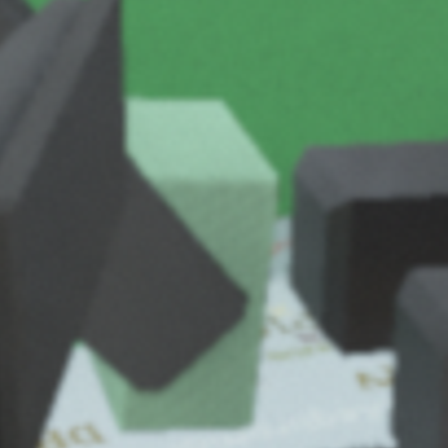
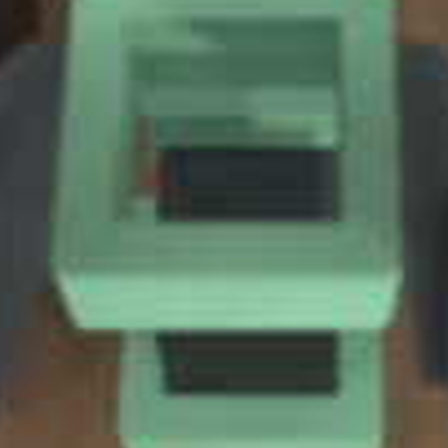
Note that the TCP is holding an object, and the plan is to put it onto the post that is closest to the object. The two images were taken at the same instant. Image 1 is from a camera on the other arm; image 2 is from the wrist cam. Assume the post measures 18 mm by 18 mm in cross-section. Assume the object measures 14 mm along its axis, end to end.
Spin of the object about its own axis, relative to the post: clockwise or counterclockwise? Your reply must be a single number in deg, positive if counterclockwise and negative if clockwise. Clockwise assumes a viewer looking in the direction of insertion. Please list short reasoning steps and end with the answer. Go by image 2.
Across its leading end, its midline runs from (83, 181) to (386, 181)
Matched to the post, that would run from (83, 181) to (386, 181)
So it's rolled about 0°
Answer: 0
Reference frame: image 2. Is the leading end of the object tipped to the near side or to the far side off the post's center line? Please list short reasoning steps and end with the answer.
If it were straight, the object would be seen about 26° from end-on
It's seen about 23° from end-on
Its back end leans 26 - 23 = 3° to the near side, so its leading end points to the far side
Answer: far side
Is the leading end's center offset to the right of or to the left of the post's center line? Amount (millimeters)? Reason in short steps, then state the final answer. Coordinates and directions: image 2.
Leading end at (235, 181), post at (246, 220)
Gap along the axis ≈ 8.1 mm
Pushed straight on, it lands at (238, 218)
Its miss has a component of 8.1 px left
Scale that way ≈ 10.39 px/mm
Offset = 8.1 / 10.39 = 0.8 mm
Answer: 0.8 mm left
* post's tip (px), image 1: (306, 249)
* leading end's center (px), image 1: (236, 258)
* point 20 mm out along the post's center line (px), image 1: (126, 261)
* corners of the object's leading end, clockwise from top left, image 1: (221, 98), (281, 178), (253, 433), (197, 328)
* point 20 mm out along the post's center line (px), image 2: (239, 121)
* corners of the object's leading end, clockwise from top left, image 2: (93, 46), (382, 47), (391, 329), (72, 329)
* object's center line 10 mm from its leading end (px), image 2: (231, 136)
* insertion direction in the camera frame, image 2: [0.00, 0.54, 0.84]
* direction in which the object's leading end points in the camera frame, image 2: [-0.01, 0.49, 0.87]
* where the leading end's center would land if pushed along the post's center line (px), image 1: (308, 254)
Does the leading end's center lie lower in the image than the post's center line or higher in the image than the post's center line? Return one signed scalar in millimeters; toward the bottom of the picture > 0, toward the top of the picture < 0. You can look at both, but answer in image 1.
+0.5
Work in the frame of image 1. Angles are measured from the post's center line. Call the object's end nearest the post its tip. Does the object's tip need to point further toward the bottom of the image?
No
